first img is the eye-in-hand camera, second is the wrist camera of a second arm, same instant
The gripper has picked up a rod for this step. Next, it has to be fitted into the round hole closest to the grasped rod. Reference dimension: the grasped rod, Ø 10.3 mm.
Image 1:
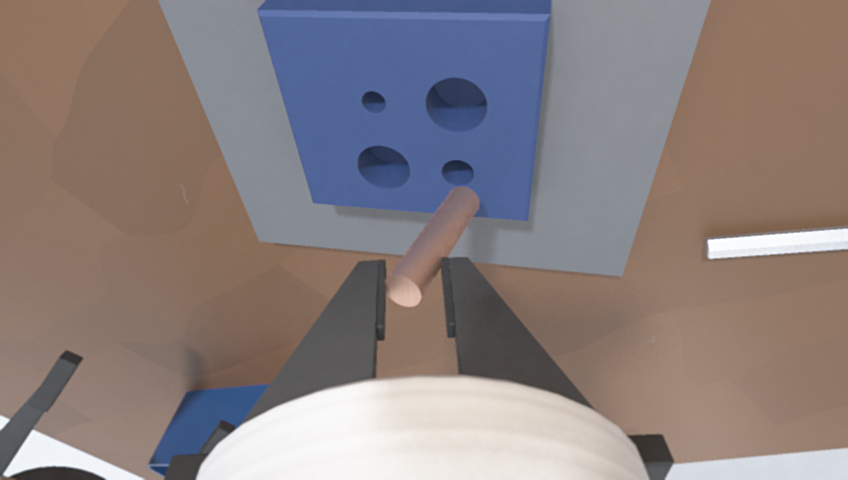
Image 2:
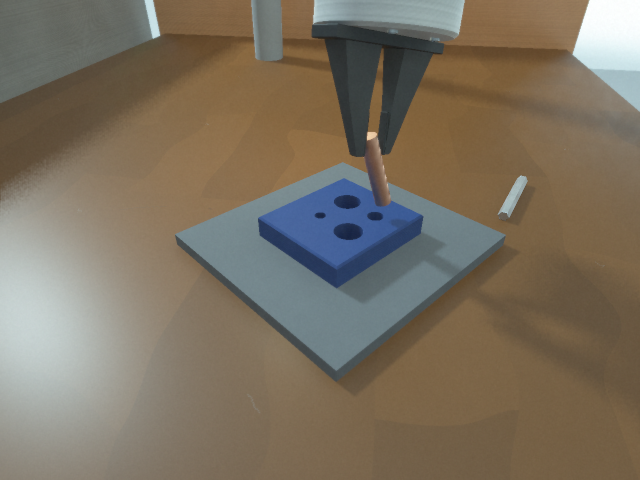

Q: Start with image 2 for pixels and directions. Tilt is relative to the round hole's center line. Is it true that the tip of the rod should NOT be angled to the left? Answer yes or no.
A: no
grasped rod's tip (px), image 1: [464, 200]
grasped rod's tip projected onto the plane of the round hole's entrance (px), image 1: [468, 179]
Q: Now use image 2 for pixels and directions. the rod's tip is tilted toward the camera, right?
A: no
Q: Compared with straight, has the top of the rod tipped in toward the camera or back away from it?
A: It has tipped 4 degrees in toward the camera.
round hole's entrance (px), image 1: [457, 173]
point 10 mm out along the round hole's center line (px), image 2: [376, 202]
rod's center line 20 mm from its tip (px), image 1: [440, 235]
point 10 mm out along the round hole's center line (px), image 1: [453, 193]
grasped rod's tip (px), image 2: [383, 201]
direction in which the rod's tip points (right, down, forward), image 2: [0.27, 0.76, 0.59]
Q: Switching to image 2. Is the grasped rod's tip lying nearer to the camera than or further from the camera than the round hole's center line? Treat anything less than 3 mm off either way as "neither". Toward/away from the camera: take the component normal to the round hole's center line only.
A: neither
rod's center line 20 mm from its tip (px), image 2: [376, 174]
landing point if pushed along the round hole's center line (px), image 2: [381, 215]
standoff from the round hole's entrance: 10.3 mm
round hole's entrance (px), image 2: [375, 216]
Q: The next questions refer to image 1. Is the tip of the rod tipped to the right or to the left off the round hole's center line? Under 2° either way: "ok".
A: right
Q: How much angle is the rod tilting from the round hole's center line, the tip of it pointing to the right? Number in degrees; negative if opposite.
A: 14
